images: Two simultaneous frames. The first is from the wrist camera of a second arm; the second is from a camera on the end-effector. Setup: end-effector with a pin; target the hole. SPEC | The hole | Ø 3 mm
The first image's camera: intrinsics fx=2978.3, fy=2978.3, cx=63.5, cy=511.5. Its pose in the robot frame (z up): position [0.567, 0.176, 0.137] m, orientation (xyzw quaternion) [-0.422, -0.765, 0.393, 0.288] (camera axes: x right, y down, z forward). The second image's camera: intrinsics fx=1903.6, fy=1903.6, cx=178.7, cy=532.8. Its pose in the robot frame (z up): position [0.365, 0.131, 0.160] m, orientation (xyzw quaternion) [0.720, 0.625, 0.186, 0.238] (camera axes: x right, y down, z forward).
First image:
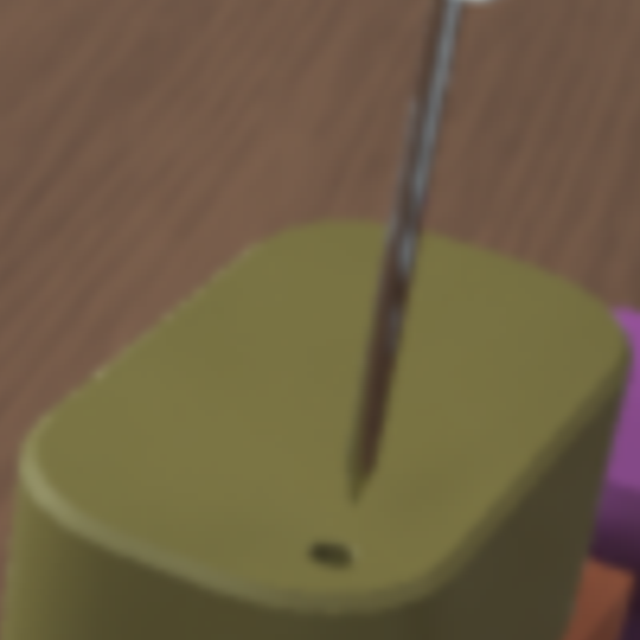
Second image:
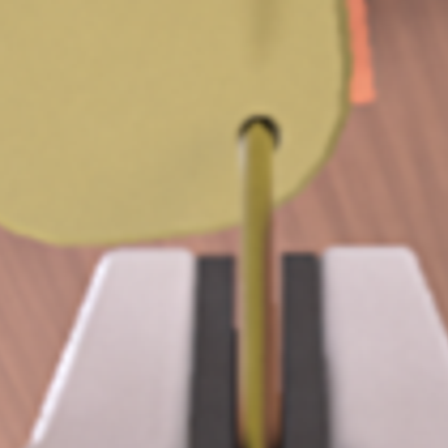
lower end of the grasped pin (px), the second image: (256, 124)
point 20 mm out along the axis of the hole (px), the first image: (385, 269)
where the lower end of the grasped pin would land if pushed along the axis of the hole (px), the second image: (256, 108)
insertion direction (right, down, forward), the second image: [0.03, -0.58, 0.82]

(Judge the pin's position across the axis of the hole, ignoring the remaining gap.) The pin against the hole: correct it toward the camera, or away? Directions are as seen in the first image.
toward the camera

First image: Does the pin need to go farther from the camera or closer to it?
Closer to the camera, by 1.9 mm.
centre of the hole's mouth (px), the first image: (333, 553)
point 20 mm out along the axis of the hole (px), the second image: (261, 272)
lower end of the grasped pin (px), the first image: (353, 504)
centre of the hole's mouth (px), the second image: (259, 136)
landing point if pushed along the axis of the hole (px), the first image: (346, 540)
